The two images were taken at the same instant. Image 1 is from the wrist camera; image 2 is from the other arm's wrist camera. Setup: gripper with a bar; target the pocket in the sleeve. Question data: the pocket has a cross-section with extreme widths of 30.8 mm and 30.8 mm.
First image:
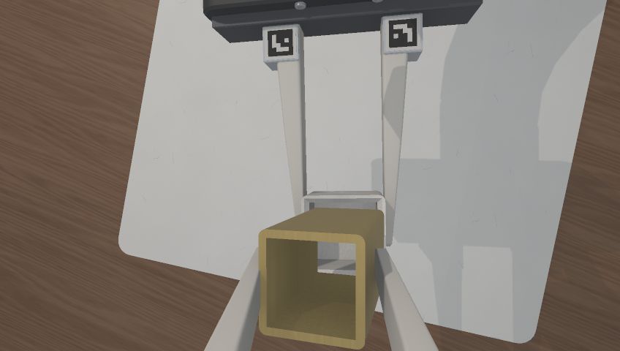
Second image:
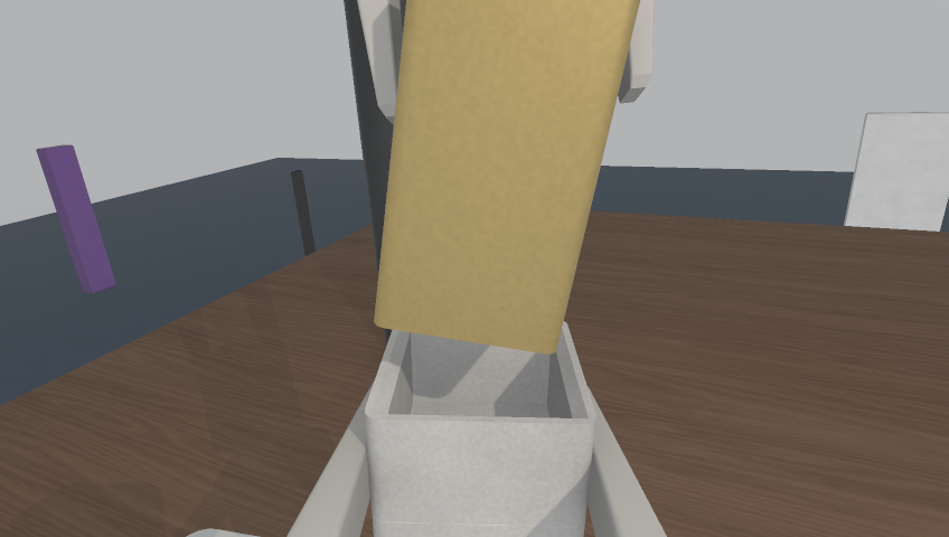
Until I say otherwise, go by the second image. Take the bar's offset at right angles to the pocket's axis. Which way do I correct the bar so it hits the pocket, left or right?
right

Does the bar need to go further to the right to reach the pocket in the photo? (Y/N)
Y

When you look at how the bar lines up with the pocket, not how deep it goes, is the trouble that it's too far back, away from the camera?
Yes

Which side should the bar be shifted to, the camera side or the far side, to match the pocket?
The camera side, 0.7 mm.

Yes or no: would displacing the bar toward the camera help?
Yes

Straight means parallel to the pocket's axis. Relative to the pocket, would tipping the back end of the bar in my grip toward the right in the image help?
No

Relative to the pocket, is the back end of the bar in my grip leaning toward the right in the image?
Yes

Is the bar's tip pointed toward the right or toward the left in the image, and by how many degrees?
Toward the left, 8°
